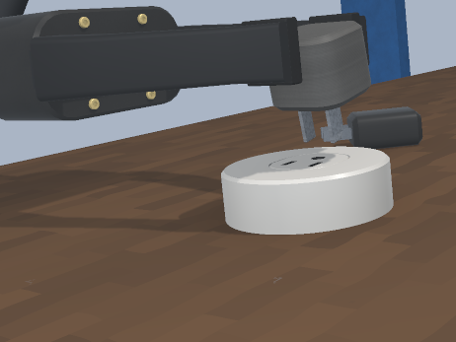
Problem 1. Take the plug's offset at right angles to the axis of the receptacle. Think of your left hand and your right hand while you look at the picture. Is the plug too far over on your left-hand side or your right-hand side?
It's too far over on the right-hand side.
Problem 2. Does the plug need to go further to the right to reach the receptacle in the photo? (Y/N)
N
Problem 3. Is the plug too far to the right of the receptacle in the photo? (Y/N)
Y
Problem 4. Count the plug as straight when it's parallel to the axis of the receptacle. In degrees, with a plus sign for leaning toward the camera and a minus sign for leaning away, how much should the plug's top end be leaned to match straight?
-8.3°
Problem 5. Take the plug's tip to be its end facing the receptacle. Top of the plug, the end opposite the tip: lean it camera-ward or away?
Away
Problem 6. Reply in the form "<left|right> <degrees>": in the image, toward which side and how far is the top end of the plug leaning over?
left 5.3
